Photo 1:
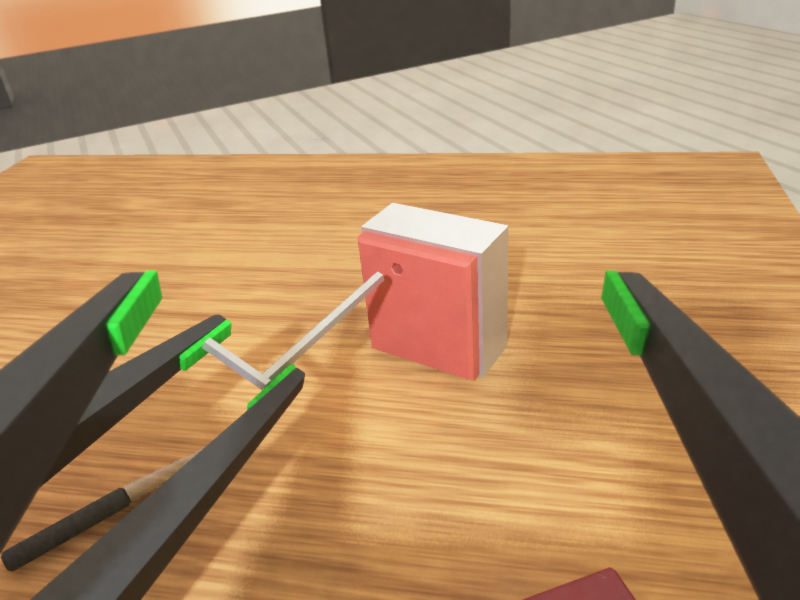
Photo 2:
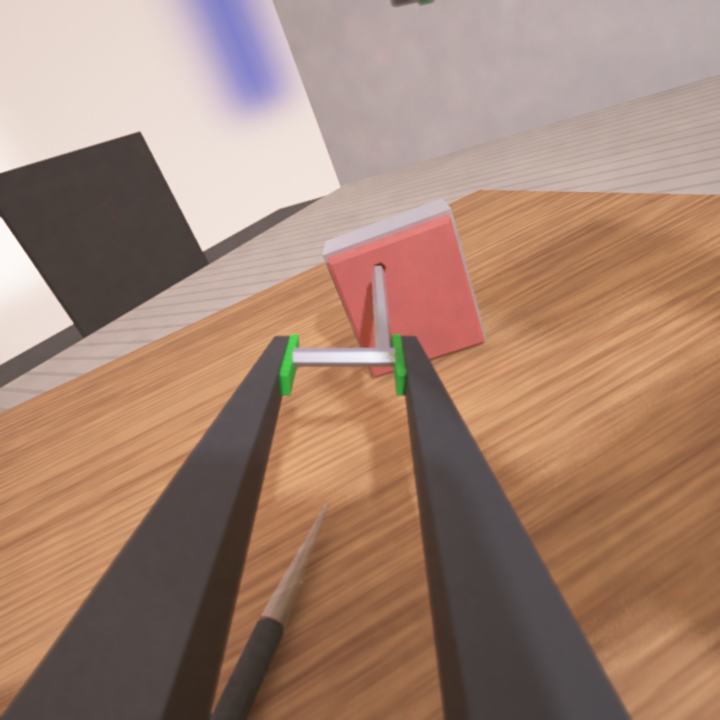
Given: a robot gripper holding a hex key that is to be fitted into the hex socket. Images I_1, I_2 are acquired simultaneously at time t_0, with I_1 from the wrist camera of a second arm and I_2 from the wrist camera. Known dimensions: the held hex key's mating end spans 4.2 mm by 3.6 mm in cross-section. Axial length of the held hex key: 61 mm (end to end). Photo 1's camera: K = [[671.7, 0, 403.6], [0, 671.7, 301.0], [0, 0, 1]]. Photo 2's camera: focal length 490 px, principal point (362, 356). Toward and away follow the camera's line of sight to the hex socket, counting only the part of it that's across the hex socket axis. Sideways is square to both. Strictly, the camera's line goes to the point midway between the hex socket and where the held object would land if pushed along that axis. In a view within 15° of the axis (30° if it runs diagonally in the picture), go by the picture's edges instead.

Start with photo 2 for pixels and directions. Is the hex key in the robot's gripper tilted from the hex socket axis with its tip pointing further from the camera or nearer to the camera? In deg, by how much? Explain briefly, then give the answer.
If it were straight, the hex key would be seen about 17° from end-on
It's seen about 19° from end-on
Its tail end leans 19 - 17 = 2° further from the camera, so its tip points nearer to the camera
=> 2° nearer

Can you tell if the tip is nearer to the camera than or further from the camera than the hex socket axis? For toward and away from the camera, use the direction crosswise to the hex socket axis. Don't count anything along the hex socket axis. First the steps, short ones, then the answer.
Photo 2: tip at (377, 271), hex socket at (379, 269)
Photo 1: tip at (379, 276), hex socket at (396, 269)
Let g be the gap along the axis, d the offset away from photo 2's camera, and s the offset to the right in photo 2
s ≈ -0.7 mm
In photo 2 it looks 0.4 mm out along the axis: 0.29 g + 0.96 d + 0.01 s = 0.4
In photo 1 it looks 5.9 mm out along the axis: 0.71 g + 0.6 d - 0.37 s = 5.9
Solving: g = 10.2 mm, d = -2.7 mm
=> Nearer

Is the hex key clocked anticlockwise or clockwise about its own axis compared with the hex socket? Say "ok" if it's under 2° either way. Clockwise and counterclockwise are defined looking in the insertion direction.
Clockwise

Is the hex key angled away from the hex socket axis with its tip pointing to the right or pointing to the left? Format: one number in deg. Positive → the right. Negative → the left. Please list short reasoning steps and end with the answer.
Tip at (377, 271)
50 mm back along its center line: (383, 339)
If it were straight, that would be at (385, 333)
The difference has a component of 2.4 px to the left
At about 4.14 px/mm, that's 2.4 / 4.14 = 0.6 mm
Its tail end leans asin(0.6 / 50) = 1° that way, so its tip points to the right
=> 1
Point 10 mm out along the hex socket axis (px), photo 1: (381, 283)
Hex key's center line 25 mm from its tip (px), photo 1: (335, 316)
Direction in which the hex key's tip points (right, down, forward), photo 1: [0.53, -0.53, 0.66]
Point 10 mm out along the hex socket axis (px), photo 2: (380, 278)
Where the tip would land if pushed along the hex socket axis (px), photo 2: (376, 262)
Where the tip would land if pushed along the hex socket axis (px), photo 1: (395, 262)
